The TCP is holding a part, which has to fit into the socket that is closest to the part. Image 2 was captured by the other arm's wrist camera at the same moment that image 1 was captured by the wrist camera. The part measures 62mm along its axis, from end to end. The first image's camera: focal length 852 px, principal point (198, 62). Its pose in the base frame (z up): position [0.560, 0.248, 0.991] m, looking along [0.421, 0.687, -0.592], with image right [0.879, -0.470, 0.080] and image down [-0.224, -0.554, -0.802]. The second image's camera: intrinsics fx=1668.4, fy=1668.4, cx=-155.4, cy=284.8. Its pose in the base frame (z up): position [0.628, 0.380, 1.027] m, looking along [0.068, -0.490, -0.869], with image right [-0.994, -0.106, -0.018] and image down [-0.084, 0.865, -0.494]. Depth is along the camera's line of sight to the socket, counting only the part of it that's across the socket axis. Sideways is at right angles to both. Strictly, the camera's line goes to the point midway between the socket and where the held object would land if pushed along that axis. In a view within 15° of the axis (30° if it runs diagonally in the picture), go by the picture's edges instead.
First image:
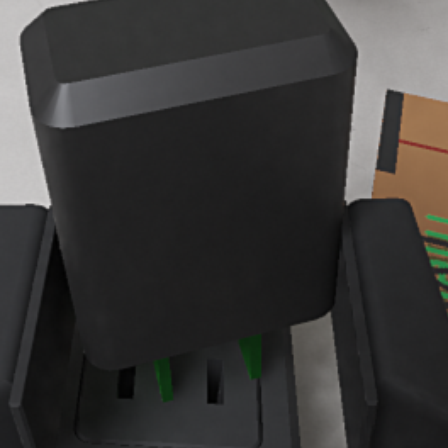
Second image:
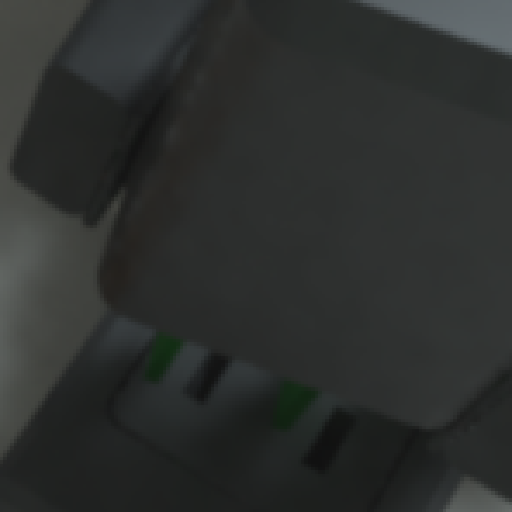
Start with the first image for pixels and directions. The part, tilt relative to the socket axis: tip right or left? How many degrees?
Right, 7°
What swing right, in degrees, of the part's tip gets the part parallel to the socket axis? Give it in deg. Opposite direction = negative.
-7
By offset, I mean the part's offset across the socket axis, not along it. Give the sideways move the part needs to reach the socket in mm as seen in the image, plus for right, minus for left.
-4.9 mm
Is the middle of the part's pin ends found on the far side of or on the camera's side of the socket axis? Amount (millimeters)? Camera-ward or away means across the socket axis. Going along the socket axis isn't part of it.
Far side, 1.2 mm
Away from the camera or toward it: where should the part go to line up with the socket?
Toward it
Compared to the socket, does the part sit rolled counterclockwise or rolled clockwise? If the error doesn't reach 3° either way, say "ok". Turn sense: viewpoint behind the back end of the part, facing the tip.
Counterclockwise
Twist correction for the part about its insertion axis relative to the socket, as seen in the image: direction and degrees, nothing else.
clockwise 15°
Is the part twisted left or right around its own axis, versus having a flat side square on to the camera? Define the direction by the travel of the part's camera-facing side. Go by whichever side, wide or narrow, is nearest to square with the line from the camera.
Right
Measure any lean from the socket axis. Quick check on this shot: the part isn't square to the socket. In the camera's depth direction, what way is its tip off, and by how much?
Away from the camera, 3°
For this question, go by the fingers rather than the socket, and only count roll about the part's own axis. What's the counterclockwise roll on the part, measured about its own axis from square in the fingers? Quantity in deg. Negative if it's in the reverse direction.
15
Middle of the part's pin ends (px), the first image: (206, 371)
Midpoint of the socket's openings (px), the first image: (171, 378)
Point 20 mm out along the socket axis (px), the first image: (180, 288)
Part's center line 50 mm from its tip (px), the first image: (189, 110)
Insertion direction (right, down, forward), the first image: [-0.08, 0.80, 0.59]
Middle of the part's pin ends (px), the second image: (221, 379)
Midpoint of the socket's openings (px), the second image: (269, 404)
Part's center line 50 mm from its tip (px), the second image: (441, 83)
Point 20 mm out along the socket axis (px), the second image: (317, 303)
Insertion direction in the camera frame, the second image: [0.02, 0.49, 0.87]
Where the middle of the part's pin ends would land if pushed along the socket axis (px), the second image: (219, 383)
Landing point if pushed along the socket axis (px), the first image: (206, 375)
